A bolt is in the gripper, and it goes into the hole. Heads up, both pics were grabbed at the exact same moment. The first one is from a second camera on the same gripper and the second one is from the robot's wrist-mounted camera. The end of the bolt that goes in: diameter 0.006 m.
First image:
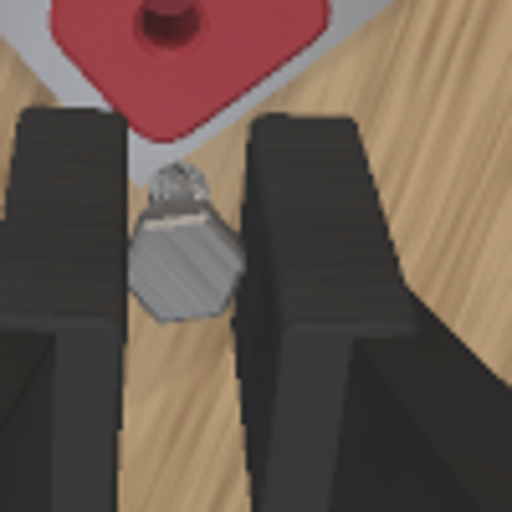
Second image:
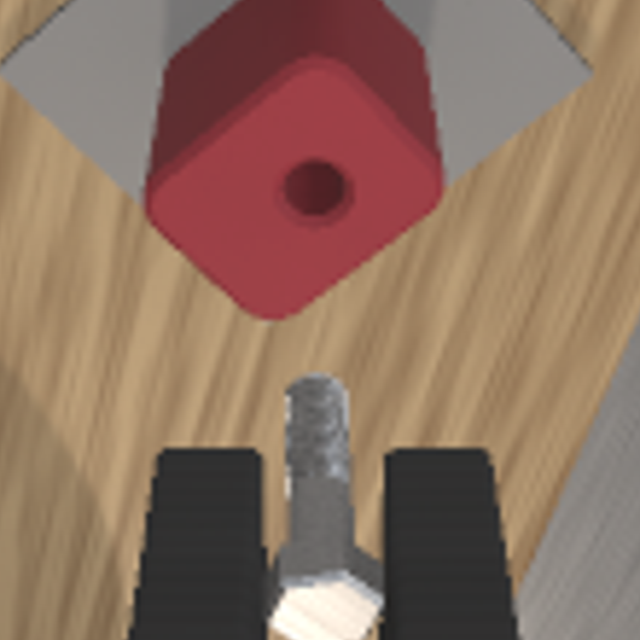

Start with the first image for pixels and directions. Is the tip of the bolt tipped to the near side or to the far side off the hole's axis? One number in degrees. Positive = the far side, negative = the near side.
9
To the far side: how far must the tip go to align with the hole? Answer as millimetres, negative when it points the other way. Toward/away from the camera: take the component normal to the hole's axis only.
-2.5
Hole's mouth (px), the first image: [170, 26]
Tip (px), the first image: [178, 189]
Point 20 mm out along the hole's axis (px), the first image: [174, 80]
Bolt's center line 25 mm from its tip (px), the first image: [183, 266]
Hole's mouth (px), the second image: [314, 192]
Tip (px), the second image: [316, 394]
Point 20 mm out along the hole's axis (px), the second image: [315, 281]
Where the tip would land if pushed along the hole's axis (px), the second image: [313, 173]
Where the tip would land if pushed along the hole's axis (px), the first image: [170, 44]
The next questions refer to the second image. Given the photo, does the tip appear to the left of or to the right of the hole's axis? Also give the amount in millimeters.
Left, 0.1 mm
